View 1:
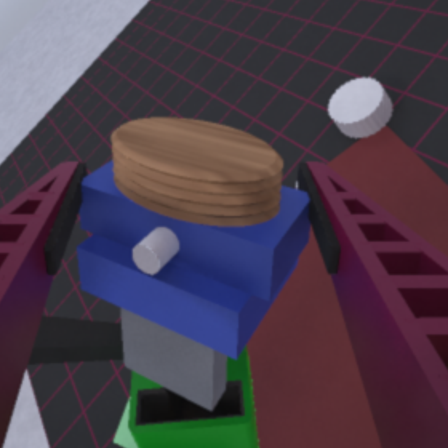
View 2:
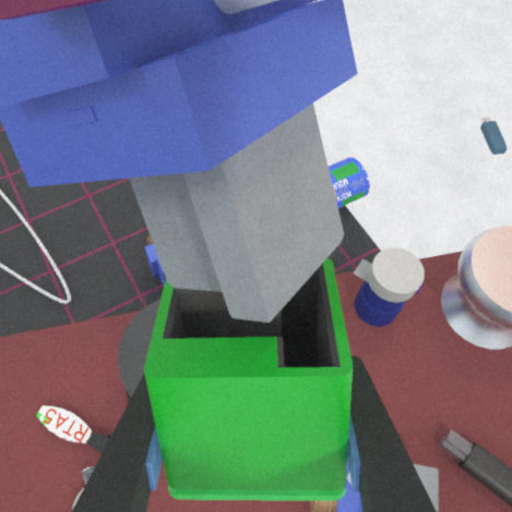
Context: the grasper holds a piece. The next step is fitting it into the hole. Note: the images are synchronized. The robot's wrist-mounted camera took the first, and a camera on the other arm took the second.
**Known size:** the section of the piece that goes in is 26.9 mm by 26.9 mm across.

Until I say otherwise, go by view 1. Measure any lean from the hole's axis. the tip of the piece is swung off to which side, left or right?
left
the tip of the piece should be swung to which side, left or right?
right
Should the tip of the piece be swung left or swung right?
It should be swung right.
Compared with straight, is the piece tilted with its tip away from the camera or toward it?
It's tilted with its tip toward the camera.
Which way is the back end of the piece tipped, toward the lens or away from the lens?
Away from the lens
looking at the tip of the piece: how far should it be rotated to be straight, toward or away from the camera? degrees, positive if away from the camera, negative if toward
+10°
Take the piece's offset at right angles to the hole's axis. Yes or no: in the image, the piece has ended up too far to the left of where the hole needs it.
No
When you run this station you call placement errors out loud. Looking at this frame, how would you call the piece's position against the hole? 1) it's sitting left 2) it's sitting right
2
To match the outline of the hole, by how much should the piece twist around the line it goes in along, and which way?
Anticlockwise, 31°.
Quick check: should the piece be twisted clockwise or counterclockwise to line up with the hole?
counterclockwise
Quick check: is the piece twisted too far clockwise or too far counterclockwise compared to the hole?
clockwise
